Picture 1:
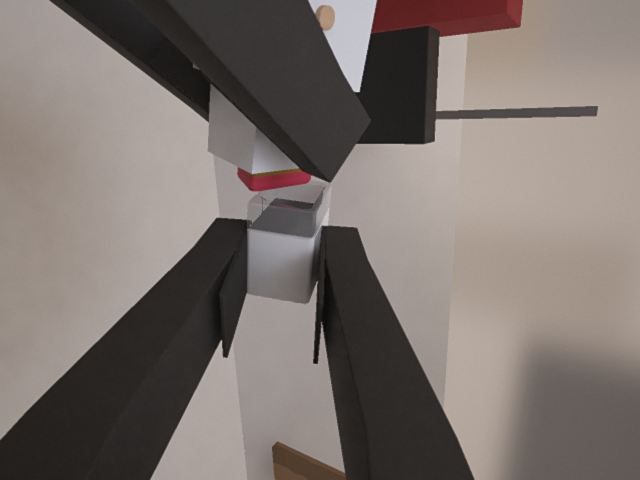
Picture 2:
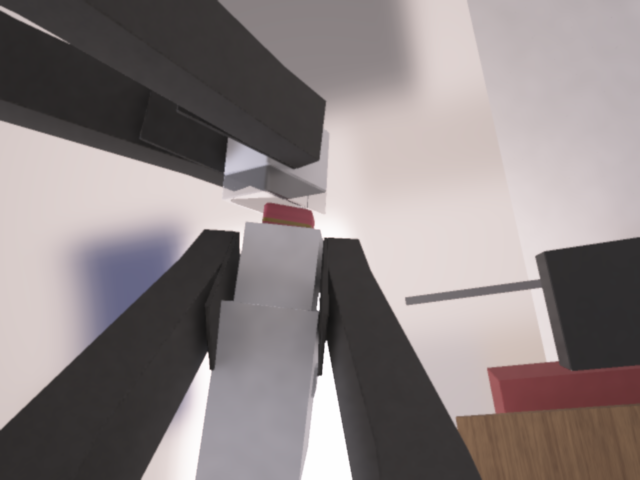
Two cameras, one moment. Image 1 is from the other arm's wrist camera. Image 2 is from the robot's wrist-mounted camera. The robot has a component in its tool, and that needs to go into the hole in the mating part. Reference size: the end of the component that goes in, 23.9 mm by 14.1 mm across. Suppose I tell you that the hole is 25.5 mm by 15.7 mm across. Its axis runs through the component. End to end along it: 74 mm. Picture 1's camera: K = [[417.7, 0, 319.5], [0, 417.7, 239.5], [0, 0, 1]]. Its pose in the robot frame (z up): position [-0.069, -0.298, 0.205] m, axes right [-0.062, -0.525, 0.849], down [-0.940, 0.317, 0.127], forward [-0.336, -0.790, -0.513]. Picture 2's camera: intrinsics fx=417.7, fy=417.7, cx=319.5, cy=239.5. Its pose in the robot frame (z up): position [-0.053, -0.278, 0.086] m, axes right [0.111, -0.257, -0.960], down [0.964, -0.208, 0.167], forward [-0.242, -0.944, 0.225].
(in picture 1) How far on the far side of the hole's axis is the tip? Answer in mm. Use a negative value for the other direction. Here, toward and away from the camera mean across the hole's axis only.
1.5
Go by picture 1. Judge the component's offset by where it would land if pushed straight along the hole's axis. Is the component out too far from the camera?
Yes
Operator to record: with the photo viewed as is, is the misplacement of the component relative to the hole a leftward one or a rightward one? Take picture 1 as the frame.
Leftward
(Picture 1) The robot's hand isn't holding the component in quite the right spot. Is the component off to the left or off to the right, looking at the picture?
It's off to the left.
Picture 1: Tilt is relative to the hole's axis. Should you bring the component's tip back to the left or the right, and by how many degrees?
The right, 4°
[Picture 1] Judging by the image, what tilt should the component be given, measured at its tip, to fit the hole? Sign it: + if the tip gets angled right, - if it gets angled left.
4°
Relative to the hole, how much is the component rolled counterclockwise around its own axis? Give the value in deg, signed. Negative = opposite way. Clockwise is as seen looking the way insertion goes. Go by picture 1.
-34
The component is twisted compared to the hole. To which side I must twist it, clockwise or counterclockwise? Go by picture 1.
Counterclockwise
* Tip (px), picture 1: [269, 180]
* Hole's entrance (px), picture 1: [293, 191]
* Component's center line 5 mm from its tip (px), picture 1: [271, 164]
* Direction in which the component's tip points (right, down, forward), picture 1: [-0.16, 0.89, 0.43]
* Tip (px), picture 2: [292, 213]
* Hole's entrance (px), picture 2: [275, 207]
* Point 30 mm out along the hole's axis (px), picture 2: [268, 299]
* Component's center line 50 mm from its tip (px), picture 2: [271, 376]
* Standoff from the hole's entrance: 2.7 mm
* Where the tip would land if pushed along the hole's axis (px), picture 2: [292, 204]
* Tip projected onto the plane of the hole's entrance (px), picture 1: [269, 188]
